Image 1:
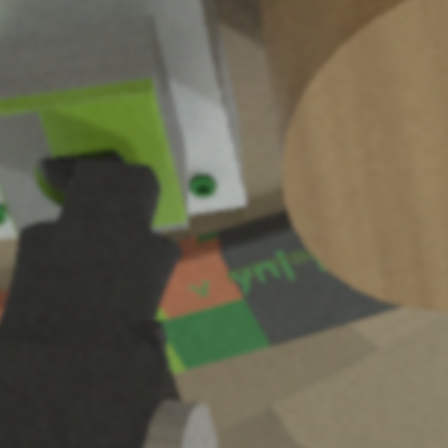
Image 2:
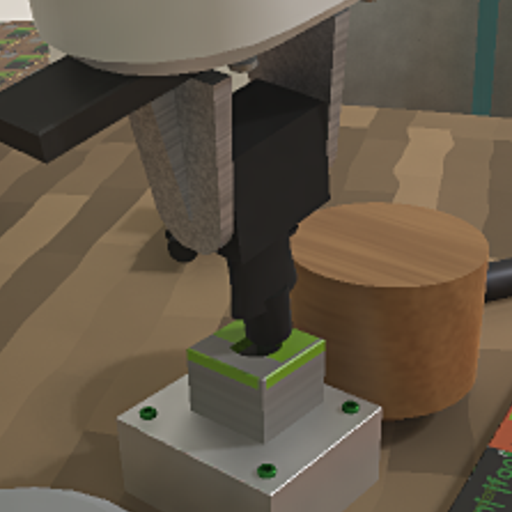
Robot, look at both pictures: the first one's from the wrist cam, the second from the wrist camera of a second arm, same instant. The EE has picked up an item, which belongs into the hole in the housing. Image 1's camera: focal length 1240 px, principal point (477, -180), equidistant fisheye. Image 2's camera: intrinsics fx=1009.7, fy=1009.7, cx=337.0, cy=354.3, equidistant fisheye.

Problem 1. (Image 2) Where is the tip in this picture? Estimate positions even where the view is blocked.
(268, 330)
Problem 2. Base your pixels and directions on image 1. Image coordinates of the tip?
(118, 179)
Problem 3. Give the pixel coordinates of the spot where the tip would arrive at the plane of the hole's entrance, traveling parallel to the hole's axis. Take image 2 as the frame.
(269, 335)
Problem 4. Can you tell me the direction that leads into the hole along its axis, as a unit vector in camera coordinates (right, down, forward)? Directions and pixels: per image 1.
[-0.21, -0.40, 0.89]
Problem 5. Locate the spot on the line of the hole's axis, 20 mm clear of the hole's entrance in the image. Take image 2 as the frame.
(254, 265)
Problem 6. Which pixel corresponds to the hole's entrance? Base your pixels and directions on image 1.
(83, 176)
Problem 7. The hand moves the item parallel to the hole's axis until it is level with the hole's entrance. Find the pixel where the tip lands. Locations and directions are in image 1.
(118, 172)
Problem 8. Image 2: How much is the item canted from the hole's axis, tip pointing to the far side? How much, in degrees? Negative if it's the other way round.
13
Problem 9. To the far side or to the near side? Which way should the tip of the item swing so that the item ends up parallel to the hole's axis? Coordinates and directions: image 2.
Near side
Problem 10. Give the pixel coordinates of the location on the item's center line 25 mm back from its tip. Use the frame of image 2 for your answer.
(258, 245)
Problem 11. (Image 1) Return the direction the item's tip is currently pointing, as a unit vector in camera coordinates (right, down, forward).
[0.00, -0.49, 0.87]
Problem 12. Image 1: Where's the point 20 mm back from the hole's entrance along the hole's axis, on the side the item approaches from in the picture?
(76, 288)
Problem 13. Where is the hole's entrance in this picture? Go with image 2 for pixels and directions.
(256, 343)
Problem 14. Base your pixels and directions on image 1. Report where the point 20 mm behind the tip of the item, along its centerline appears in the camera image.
(81, 303)
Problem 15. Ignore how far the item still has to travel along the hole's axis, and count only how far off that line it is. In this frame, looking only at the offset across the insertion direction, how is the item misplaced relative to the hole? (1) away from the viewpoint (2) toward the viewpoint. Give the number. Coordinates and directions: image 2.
1
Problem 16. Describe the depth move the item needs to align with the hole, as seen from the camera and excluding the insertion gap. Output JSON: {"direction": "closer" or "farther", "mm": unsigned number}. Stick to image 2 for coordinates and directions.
{"direction": "closer", "mm": 3.5}
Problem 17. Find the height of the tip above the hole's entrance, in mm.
1.4 mm
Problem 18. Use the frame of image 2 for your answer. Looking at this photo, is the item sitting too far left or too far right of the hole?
It's sitting too far right.
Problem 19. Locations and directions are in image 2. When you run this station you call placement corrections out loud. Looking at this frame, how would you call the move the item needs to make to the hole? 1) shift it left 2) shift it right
1
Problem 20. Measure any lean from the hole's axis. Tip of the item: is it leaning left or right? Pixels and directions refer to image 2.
Right.
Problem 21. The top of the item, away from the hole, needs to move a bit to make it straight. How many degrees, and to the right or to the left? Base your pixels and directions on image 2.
5° to the right
